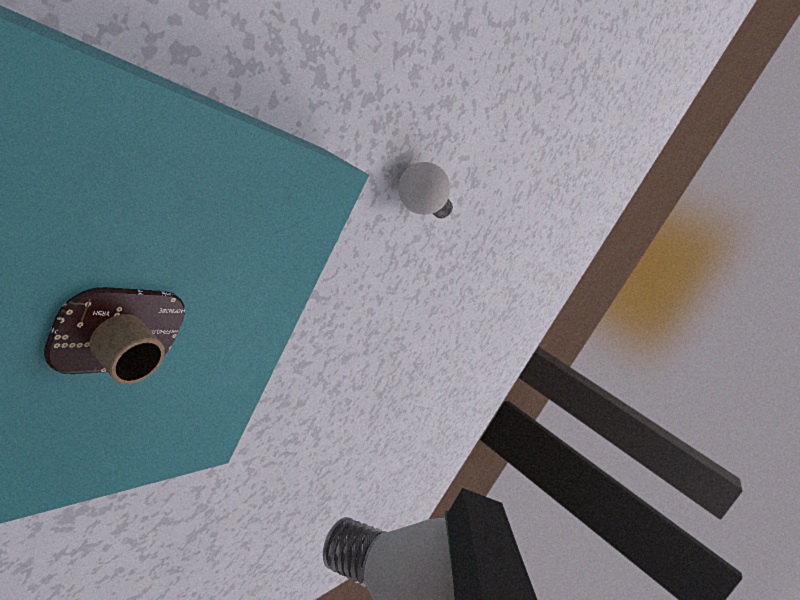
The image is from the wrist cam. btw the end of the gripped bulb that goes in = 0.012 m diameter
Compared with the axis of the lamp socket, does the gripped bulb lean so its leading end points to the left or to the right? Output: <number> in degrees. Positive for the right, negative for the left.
-18
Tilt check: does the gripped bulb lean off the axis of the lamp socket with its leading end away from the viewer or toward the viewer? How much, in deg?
away, 19 degrees
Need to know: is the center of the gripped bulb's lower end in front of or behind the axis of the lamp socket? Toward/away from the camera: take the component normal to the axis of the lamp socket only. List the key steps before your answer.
Leading end at (338, 542), lamp socket at (138, 361)
Gap along the axis ≈ 75.8 mm
Pushed straight in, it lands at (169, 357)
Its miss has a component of 14.9 px away from the viewer
Scale that way ≈ 2.34 px/mm
Offset = 14.9 / 2.34 = 6.4 mm
Final answer: behind
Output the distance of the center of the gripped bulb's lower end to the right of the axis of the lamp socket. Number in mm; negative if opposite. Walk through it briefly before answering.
Leading end at (338, 542), lamp socket at (138, 361)
Gap along the axis ≈ 75.8 mm
Pushed straight in, it lands at (169, 357)
Its miss has a component of 26.1 px to the right
Scale that way ≈ 3.73 px/mm
Offset = 26.1 / 3.73 = 7.0 mm
Final answer: 7.0
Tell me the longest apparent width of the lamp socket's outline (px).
50 px
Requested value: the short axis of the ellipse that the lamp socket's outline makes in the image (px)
31 px
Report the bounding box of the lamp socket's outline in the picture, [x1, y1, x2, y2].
[115, 342, 161, 380]
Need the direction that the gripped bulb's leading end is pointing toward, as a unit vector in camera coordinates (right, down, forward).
[-0.83, -0.08, 0.55]
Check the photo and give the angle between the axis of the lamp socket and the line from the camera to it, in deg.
47 degrees
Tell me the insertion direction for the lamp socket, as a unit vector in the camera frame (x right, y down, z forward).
[-0.72, -0.51, 0.48]
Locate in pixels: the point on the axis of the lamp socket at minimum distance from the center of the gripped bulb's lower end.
(309, 560)
